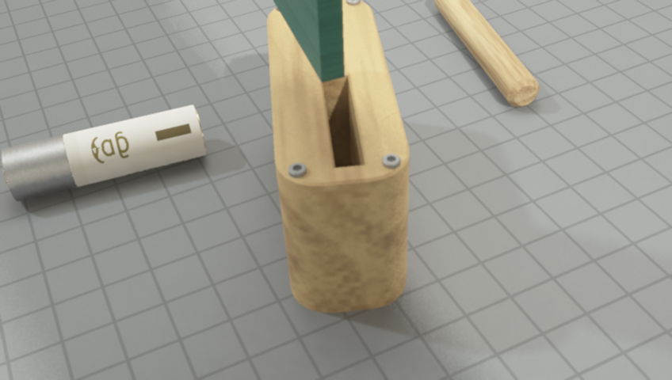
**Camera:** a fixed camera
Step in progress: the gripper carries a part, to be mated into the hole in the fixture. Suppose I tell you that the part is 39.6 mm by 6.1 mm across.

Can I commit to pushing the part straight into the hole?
Not yet. Tilt the part's back end 4 deg away from the camera, pivoting on its bottom. Roll it 15 deg clockwise, as seen from its back end. Shift the part 8 mm right and 10 mm towards the camera. Then push it straight in.
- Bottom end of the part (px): [306, 37]
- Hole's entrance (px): [341, 116]
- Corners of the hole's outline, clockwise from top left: [321, 75], [347, 73], [365, 163], [335, 166]
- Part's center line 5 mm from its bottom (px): [305, 21]
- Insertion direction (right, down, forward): [0.05, 0.75, 0.66]
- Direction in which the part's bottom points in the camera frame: [0.03, 0.70, 0.72]
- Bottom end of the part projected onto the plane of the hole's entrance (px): [311, 97]
